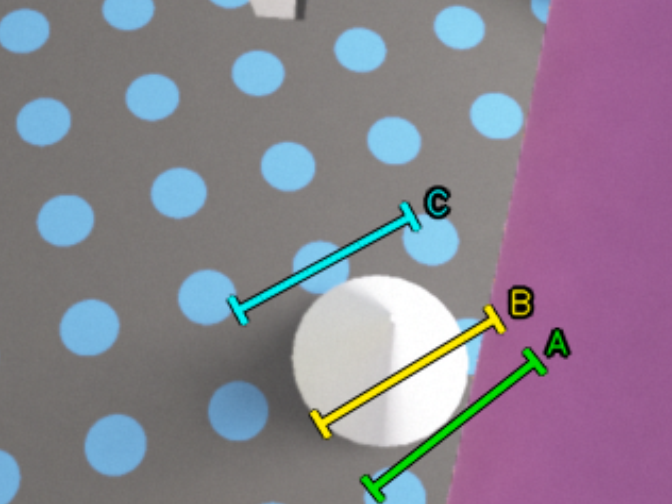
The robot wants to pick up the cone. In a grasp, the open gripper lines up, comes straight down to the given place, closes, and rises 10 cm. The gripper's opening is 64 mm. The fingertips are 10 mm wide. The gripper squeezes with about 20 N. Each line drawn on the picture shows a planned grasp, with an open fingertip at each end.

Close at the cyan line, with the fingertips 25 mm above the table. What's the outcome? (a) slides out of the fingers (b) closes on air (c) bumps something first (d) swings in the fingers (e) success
b
